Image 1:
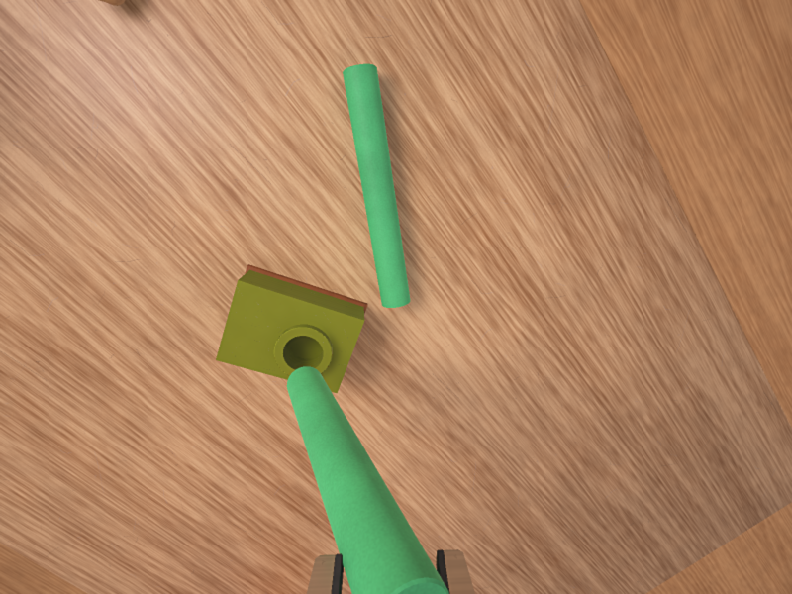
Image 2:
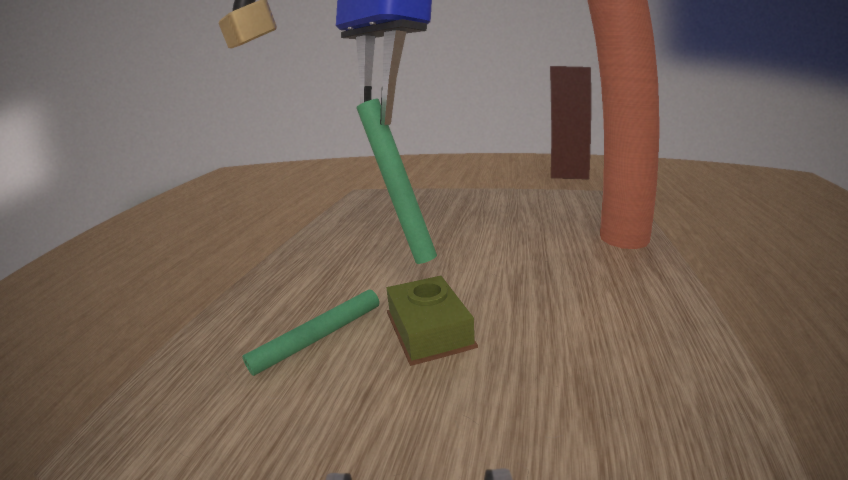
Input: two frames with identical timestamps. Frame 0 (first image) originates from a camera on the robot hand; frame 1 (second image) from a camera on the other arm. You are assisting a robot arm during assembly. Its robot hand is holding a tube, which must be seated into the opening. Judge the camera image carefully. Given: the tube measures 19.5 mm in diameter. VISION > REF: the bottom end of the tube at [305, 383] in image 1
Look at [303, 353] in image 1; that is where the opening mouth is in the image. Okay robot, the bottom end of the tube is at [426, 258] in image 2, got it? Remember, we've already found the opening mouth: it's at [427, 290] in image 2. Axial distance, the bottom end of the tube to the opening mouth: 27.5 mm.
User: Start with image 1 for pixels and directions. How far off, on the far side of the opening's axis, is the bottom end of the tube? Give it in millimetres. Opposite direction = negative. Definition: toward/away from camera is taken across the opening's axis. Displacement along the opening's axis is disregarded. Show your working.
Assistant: Image 1: tip at [305, 383], opening at [303, 353]
Image 2: tip at [426, 258], opening at [427, 290]
Let g be the gap along the axis, d the offset away from image 1's camera, and s the offset to the right in image 1
s ≈ 5.5 mm
In image 1 it looks 15.2 mm out along the axis: 0.45 g + 0.89 d - 0.02 s = 15.2
In image 2 it looks 26.8 mm out along the axis: 0.86 g + 0.16 d + 0.48 s = 26.8
Solving: g = 27.5 mm, d = 3.3 mm
Final answer: 3.3
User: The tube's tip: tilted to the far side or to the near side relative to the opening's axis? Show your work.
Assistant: Tip at [305, 383]
50 mm back along its center line: [324, 426]
If it were straight, that would be at [290, 444]
The difference has a component of 20.5 px to the near side
At about 2.02 px/mm, that's 20.5 / 2.02 = 10.1 mm
Its tail end leans asin(10.1 / 50) = 12° that way, so its tip points to the far side
Final answer: Far side
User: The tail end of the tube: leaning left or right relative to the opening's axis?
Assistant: Right
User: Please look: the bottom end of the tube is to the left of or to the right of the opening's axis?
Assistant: Right
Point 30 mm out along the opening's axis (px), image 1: [295, 378]
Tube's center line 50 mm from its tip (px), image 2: [405, 204]
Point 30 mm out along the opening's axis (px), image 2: [424, 259]
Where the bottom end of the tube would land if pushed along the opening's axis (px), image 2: [428, 286]
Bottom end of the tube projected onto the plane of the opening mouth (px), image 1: [310, 360]
